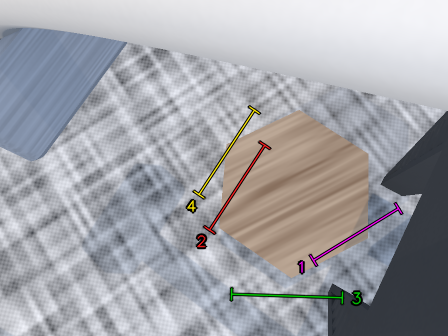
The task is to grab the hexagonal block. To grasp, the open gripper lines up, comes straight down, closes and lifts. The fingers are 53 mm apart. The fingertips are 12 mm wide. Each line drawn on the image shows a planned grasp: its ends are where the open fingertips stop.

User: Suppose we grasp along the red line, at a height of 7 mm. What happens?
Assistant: A finger hits the hexagonal block on the way in.
